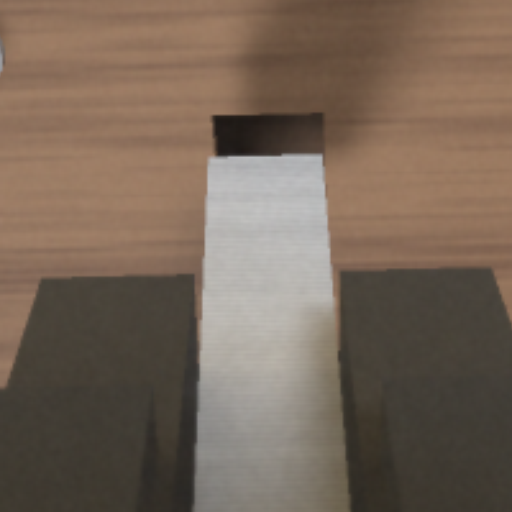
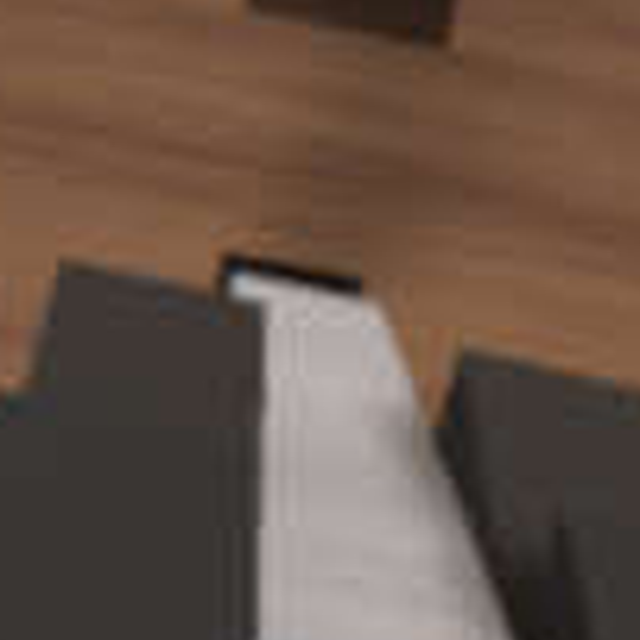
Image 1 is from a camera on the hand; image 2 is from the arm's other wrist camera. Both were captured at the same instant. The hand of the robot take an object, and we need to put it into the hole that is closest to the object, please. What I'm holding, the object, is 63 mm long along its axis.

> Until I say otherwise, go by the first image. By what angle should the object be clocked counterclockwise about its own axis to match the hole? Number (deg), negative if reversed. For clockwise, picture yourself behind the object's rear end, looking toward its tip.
2

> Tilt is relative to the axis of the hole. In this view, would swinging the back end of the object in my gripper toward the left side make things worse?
No

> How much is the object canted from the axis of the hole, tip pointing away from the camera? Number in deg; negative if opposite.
0
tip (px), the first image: (266, 205)
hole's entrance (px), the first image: (270, 164)
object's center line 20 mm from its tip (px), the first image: (269, 341)
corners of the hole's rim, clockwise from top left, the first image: (211, 115), (323, 112), (326, 210), (219, 212)
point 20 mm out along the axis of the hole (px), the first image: (260, 289)
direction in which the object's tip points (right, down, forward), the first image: [-0.02, -0.66, 0.75]
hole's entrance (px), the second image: (279, 332)
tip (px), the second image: (288, 359)
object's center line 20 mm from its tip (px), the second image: (303, 444)
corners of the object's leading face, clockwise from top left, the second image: (233, 273), (378, 305), (342, 443), (200, 412)
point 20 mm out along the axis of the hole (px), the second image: (308, 411)
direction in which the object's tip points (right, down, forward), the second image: [-0.06, -0.34, 0.94]
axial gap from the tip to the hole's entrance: 7.2 mm
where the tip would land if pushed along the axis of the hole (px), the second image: (279, 333)
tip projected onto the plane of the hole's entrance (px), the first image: (269, 163)
